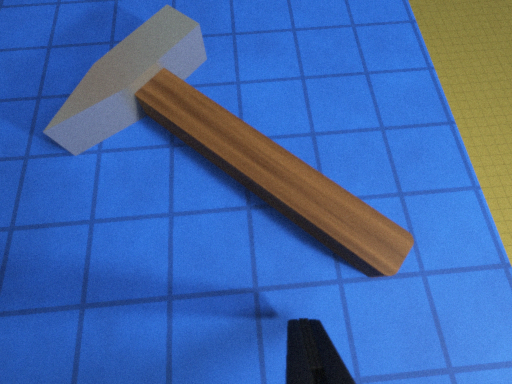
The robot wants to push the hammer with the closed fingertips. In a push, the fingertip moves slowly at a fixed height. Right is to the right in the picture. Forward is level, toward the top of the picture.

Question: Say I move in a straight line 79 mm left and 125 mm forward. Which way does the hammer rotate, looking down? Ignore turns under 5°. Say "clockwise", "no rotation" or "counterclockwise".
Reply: counterclockwise
